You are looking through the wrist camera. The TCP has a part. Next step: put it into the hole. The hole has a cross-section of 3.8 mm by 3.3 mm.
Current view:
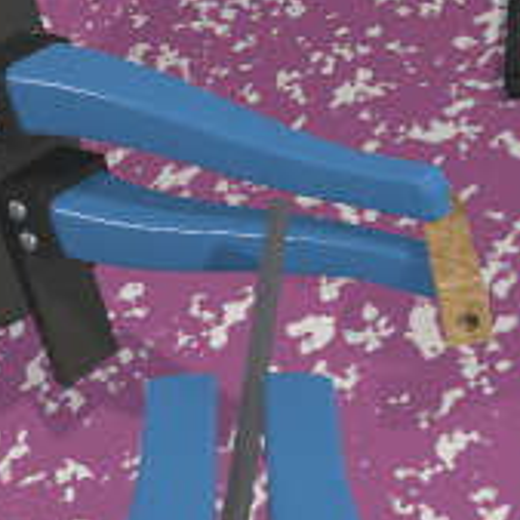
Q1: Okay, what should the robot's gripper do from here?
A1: Swing the part's back end 6° right and 6° toward the camera, pivoting on its leading end. Twist it 14° counterclockwise, as seen from its back end. Shift the part 24.1 mm right and 23.9 mm away from the camera. Then guide it straight in.
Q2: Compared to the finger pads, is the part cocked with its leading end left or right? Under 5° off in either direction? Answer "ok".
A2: right
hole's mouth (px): (467, 323)
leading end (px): (280, 205)
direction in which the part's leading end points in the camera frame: [0.10, -0.66, 0.75]
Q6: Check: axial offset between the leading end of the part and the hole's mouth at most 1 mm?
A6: yes
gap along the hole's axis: 0.3 mm
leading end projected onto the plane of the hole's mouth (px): (280, 204)
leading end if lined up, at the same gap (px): (467, 325)
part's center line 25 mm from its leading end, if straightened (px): (280, 301)
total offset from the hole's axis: 33.9 mm
